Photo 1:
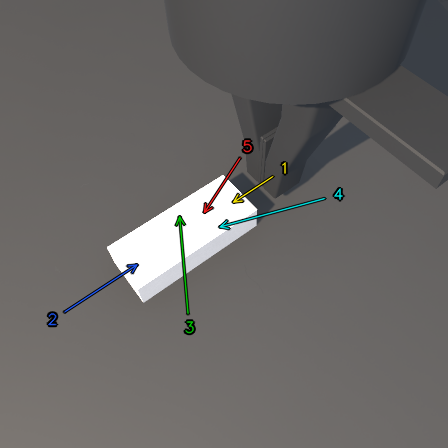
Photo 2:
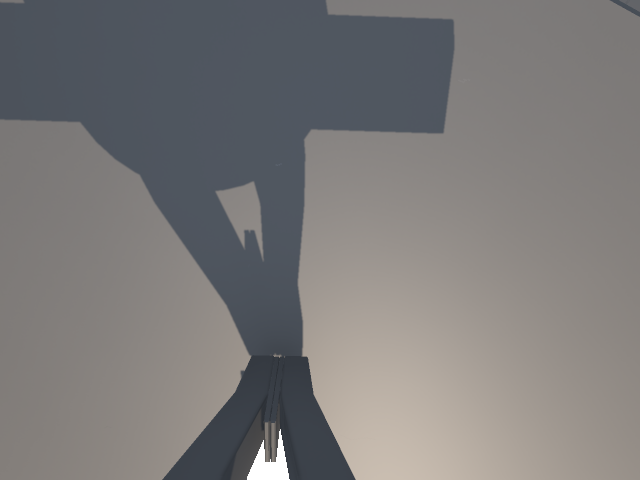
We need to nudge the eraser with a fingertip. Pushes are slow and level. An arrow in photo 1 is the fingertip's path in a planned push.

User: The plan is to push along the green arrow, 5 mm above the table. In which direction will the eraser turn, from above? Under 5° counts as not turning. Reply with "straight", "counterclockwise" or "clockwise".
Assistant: clockwise
